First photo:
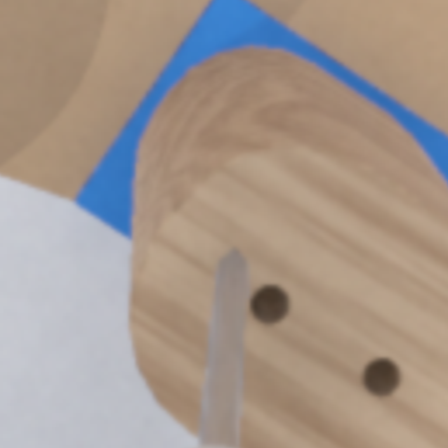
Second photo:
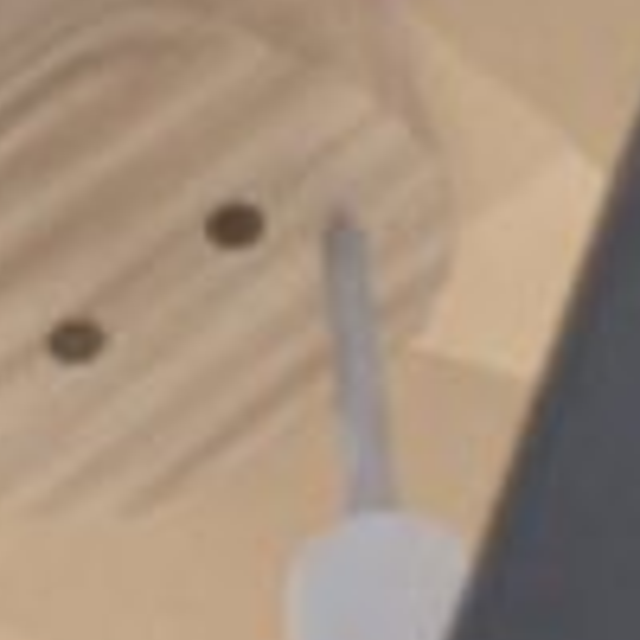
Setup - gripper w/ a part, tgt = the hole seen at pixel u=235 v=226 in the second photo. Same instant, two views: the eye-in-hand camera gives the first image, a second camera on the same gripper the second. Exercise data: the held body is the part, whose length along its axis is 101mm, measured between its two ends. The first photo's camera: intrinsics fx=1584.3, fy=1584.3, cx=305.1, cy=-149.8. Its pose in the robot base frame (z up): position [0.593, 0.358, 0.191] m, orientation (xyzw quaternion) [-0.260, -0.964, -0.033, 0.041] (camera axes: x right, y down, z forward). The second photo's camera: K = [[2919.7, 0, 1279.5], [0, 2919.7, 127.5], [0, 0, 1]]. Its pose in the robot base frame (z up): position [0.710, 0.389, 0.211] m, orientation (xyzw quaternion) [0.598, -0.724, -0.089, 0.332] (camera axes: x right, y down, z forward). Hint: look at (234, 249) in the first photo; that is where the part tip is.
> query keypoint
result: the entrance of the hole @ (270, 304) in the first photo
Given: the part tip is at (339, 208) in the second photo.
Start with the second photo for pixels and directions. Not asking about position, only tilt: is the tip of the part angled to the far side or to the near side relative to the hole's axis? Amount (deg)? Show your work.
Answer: Tip at (339, 208)
30 mm back along its center line: (369, 476)
If it were straight, that would be at (413, 524)
The difference has a component of 53.1 px to the near side
At about 14.97 px/mm, that's 53.1 / 14.97 = 3.5 mm
Its back end leans asin(3.5 / 30) = 7° that way, so its tip points to the far side
So: far side, 7°
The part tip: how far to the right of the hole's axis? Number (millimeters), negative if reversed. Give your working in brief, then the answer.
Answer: Tip at (339, 208), hole at (235, 226)
Gap along the axis ≈ 1.1 mm
Pushed straight in, it lands at (337, 198)
Its miss has a component of 105.7 px right
Scale that way ≈ 17.66 px/mm
Offset = 105.7 / 17.66 = 6.0 mm
So: 6.0
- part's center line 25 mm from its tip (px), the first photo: (222, 392)
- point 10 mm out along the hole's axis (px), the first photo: (279, 346)
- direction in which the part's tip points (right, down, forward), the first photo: [-0.01, -0.14, 0.99]
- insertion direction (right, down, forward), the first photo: [-0.10, -0.04, 0.99]
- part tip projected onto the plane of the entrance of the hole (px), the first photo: (233, 245)
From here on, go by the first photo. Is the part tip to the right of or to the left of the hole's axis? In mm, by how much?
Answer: left, 2.0 mm
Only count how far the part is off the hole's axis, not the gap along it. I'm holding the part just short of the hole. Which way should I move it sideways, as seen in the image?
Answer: Right.
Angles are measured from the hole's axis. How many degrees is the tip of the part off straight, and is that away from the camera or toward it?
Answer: 5°, toward the camera
